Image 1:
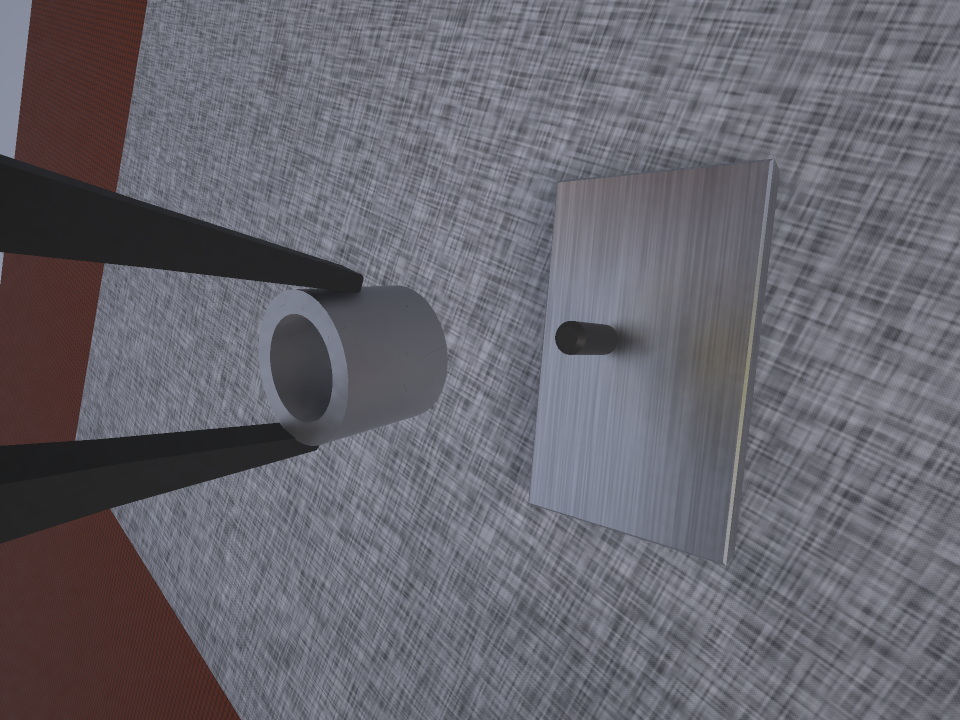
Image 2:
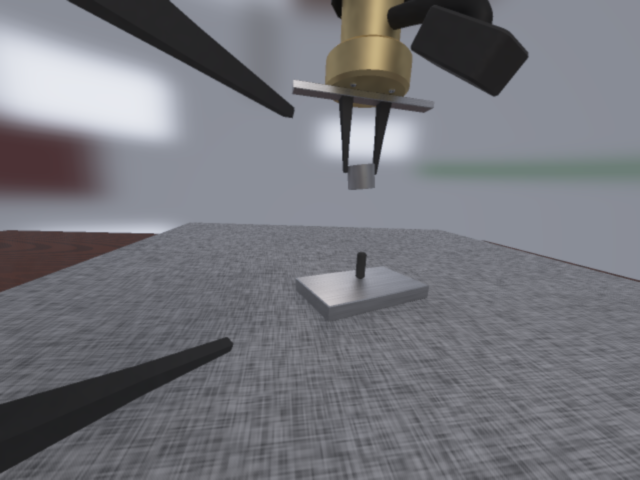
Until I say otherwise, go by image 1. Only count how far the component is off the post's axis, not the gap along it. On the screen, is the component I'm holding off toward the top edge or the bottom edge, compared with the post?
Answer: bottom

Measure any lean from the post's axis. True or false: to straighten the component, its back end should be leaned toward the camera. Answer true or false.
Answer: true

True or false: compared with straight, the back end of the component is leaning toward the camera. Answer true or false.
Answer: false

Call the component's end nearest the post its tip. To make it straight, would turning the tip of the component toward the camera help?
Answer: No

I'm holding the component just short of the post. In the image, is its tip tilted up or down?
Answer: Up

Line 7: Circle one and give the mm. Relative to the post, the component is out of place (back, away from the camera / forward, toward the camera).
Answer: Back, away from the camera, 3.9 mm

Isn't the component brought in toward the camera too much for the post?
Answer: No
